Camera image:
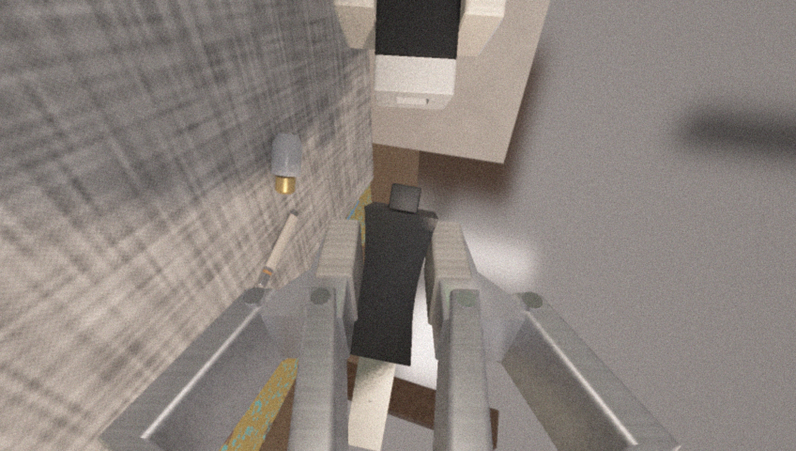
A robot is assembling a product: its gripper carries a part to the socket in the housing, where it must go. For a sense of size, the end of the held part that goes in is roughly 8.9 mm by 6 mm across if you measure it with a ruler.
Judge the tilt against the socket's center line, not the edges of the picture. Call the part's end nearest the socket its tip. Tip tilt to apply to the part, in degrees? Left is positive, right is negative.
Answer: +6°
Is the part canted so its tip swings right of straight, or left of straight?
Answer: Right
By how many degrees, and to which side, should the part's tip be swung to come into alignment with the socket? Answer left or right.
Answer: 6 degrees, left
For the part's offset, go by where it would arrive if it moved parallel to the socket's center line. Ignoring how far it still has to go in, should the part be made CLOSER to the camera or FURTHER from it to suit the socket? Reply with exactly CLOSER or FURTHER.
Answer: CLOSER
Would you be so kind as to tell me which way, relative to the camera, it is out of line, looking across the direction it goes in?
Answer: Away from the camera
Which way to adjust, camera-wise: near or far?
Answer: Near.
